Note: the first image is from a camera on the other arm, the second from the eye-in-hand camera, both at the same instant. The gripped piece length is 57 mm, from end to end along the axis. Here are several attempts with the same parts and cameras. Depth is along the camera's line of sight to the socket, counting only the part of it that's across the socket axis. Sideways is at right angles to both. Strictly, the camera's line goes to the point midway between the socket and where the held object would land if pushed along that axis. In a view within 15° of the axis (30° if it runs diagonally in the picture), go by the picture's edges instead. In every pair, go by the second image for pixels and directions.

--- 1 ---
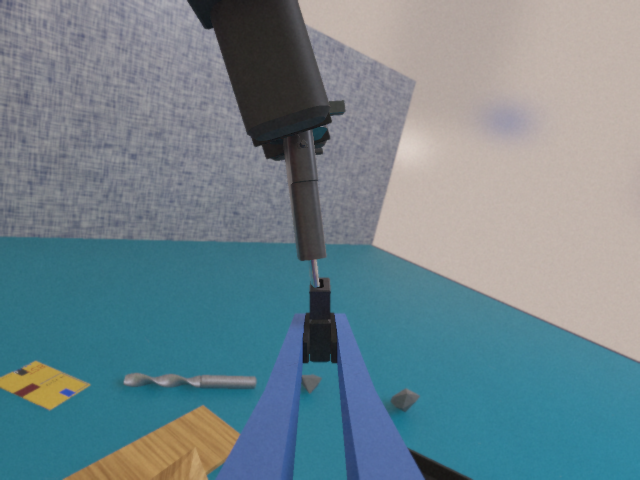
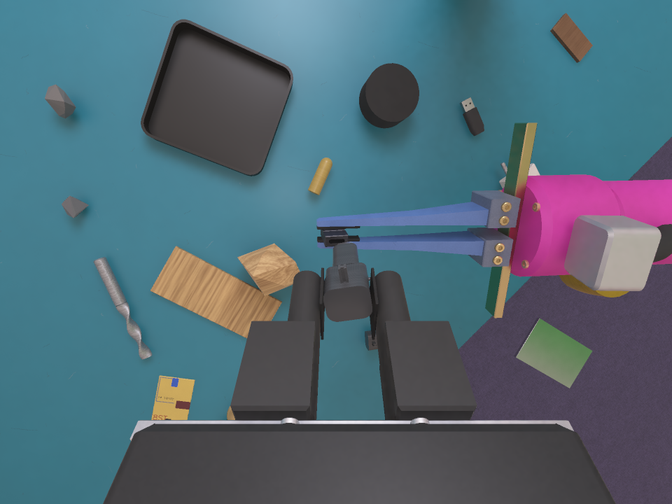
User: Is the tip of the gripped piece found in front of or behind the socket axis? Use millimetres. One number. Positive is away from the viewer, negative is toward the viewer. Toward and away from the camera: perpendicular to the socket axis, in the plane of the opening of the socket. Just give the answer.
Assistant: 3.2

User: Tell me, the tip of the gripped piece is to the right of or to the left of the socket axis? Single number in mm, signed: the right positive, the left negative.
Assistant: 3.3

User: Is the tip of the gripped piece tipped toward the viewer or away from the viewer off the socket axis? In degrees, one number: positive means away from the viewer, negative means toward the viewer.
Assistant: -2

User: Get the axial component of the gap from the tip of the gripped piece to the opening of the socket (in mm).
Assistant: 0.9

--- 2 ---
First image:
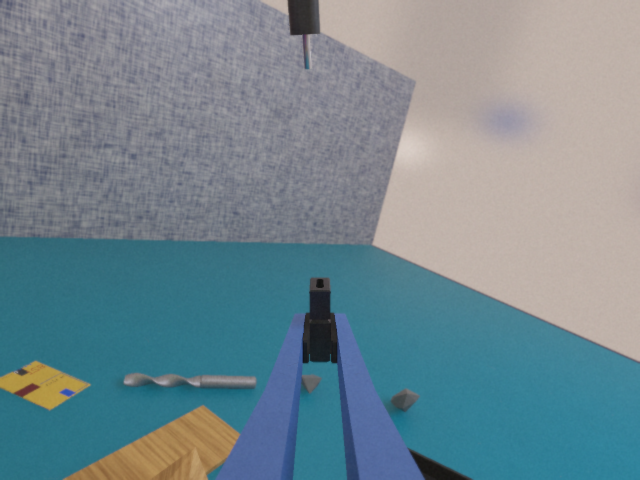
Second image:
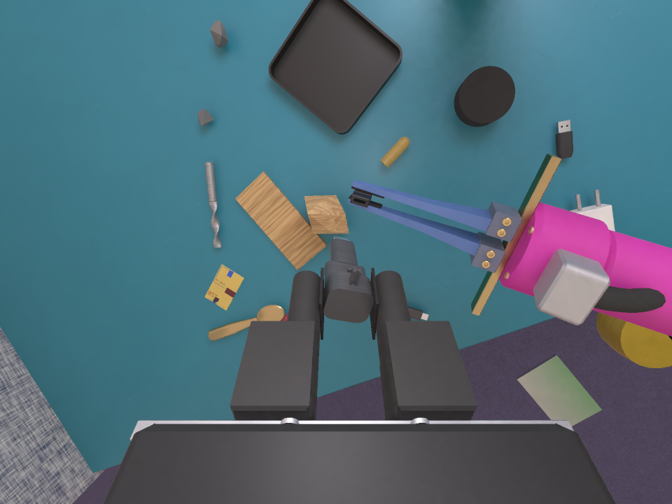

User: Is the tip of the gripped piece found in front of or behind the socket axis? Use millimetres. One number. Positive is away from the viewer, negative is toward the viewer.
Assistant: 3.2

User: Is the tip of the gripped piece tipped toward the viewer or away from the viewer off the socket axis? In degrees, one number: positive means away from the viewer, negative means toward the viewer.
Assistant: 0

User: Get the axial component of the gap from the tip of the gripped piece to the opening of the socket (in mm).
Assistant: 62.6

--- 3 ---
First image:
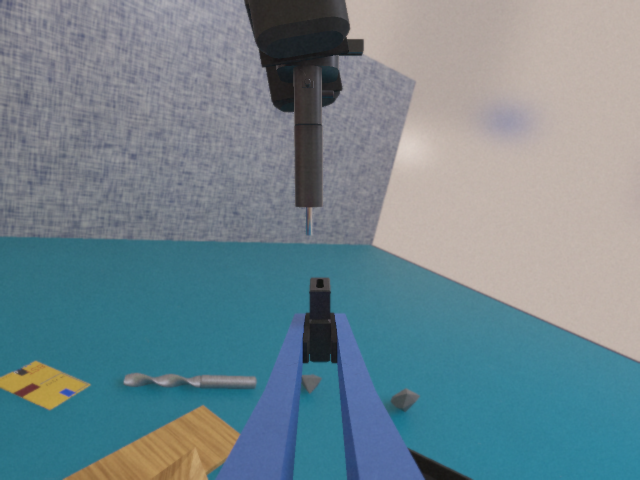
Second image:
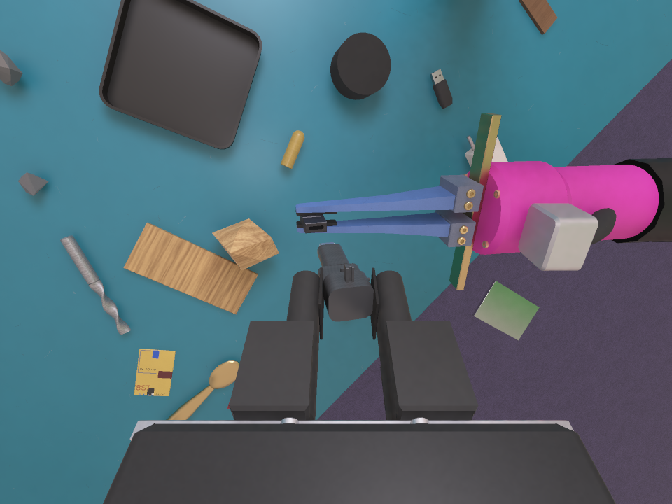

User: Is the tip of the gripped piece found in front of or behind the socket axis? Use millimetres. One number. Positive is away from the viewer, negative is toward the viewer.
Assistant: 3.9

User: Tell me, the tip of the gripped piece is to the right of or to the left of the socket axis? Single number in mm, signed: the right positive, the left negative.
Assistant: 1.1

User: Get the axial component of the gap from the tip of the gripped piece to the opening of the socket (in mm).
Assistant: 16.3

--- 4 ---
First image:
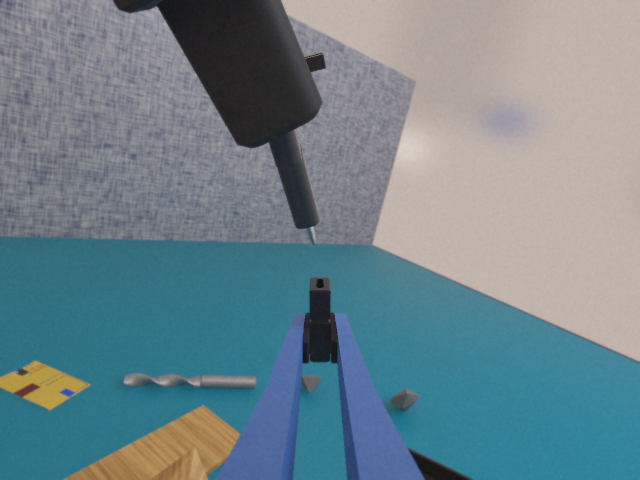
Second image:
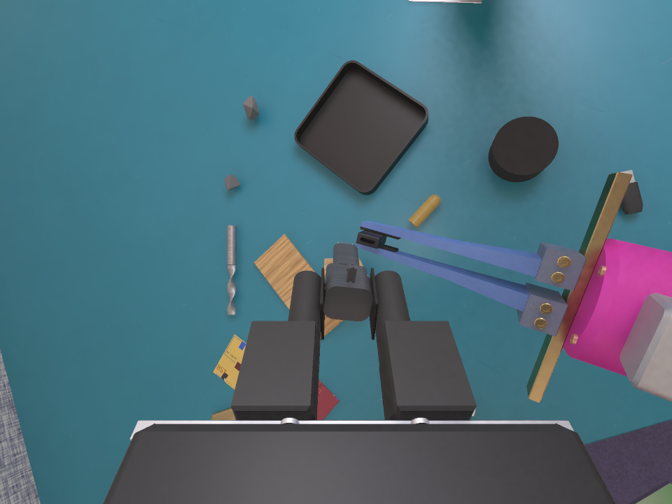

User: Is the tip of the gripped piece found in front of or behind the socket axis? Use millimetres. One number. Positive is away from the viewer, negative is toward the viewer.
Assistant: 8.7

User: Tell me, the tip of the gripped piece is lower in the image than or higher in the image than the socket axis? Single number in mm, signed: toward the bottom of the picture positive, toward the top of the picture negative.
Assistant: -4.2

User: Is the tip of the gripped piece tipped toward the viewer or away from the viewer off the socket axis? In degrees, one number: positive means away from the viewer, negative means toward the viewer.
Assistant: 9

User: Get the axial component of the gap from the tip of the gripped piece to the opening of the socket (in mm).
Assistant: 12.4
